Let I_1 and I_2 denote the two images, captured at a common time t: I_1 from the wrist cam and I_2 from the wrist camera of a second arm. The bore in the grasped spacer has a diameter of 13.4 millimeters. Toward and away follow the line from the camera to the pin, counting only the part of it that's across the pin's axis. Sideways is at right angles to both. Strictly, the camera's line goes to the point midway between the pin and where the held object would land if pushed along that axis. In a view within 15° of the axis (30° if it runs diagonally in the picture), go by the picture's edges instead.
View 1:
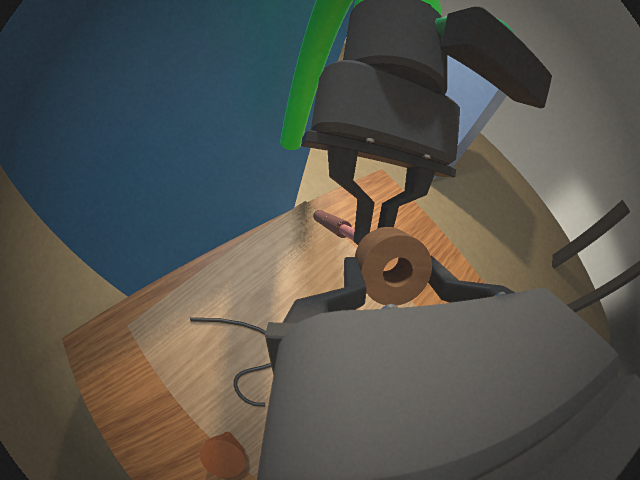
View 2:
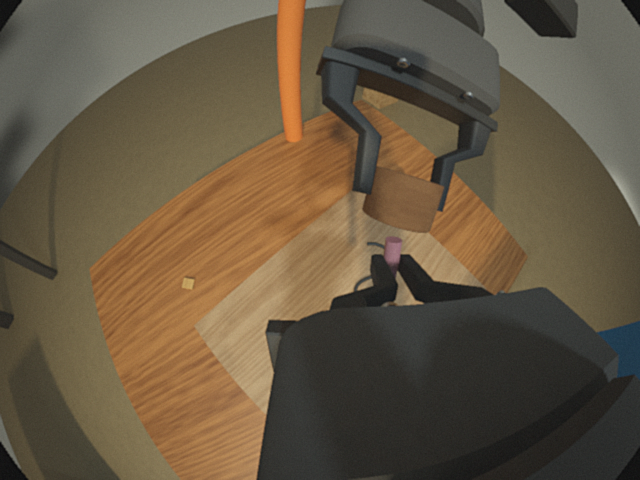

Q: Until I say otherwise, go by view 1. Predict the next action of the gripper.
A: Tilt the grasped spacer's rear end 6 degrees toward the top of the picture and 10 degrees to the far side, pivoting on its leading end. Move the grasped spacer 0.002 m toward the top of the picture. Then slide it straight on.
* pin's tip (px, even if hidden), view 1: [380, 249]
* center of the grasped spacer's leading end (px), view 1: [385, 258]
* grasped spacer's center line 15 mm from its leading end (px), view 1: [394, 268]
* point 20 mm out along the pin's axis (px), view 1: [399, 260]
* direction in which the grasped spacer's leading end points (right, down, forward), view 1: [-0.01, -0.21, 0.98]
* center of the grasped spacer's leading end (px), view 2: [396, 219]
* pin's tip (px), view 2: [393, 239]
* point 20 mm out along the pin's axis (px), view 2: [399, 195]
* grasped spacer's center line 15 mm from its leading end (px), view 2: [405, 186]
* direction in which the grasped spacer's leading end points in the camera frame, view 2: [-0.21, 0.91, 0.35]
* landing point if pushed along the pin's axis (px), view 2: [394, 237]
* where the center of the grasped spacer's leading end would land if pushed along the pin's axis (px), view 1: [378, 253]
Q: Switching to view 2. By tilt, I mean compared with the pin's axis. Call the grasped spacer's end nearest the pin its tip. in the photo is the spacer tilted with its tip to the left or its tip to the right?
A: left
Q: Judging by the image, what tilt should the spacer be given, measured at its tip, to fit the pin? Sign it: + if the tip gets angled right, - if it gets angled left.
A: 10°
